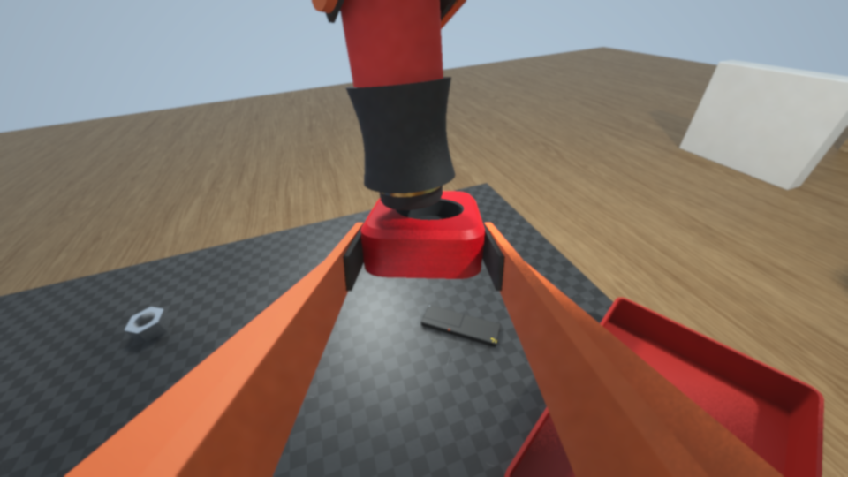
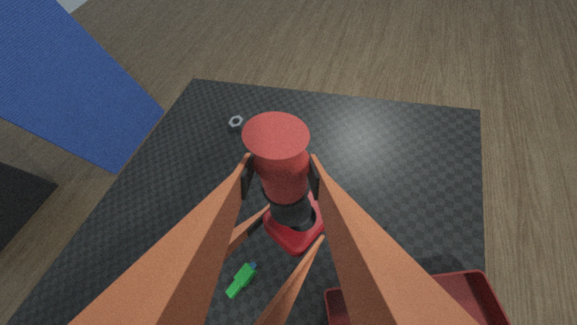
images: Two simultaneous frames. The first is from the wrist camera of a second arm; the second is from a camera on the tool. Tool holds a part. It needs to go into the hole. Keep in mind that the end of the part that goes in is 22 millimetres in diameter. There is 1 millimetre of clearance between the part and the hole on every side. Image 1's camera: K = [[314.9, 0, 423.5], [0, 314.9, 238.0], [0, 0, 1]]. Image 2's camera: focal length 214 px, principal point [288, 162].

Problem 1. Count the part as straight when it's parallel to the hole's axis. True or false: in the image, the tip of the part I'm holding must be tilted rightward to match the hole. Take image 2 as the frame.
False
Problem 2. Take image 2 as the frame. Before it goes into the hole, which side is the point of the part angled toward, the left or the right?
It's angled toward the right.
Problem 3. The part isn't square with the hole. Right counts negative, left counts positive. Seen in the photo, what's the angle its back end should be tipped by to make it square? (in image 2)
-6°
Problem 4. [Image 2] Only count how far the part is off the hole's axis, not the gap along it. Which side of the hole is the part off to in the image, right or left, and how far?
Left, 7.2 mm
